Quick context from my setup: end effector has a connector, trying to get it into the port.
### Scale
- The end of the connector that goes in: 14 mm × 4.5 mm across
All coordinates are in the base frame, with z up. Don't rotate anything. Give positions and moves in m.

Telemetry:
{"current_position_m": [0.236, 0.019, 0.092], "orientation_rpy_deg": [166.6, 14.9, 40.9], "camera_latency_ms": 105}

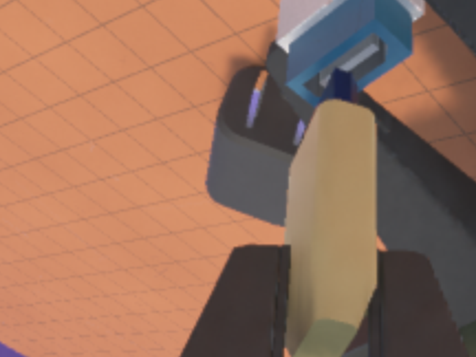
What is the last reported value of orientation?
[166.6, 14.9, 40.9]
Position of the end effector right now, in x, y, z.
[0.236, 0.019, 0.092]
